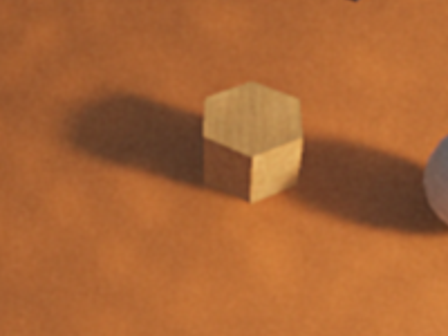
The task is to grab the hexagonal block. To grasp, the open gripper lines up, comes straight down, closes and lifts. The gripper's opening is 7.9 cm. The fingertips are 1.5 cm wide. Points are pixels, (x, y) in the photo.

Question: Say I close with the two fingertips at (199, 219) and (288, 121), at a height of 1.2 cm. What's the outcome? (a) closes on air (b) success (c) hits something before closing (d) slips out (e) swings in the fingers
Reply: b
